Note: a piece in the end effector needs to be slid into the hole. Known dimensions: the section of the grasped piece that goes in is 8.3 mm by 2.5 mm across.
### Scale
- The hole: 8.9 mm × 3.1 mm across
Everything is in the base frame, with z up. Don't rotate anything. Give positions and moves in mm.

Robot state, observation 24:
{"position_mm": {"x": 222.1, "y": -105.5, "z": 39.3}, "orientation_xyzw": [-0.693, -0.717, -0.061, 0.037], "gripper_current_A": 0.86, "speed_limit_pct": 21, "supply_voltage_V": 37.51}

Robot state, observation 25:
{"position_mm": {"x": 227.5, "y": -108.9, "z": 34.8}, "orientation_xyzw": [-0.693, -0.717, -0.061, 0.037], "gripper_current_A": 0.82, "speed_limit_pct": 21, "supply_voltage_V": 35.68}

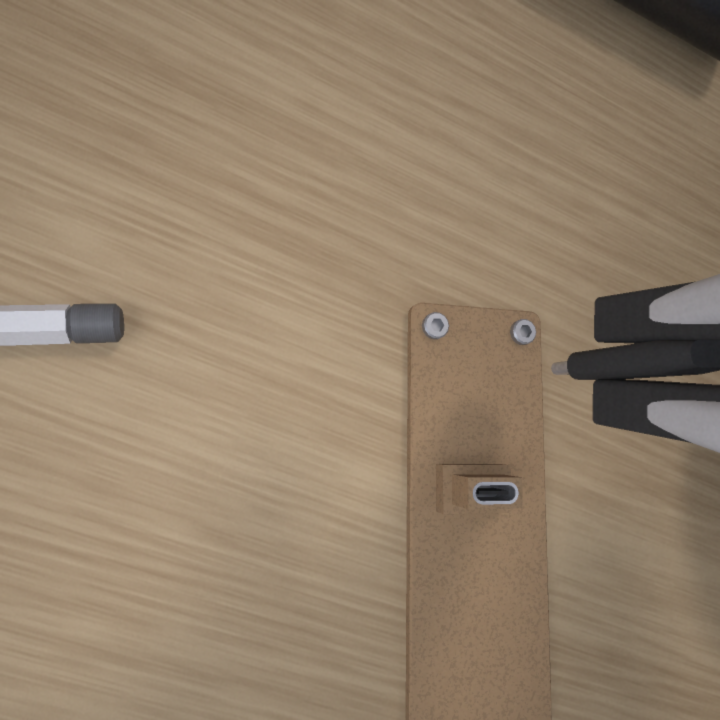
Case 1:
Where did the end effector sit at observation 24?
{"x": 222.1, "y": -105.5, "z": 39.3}
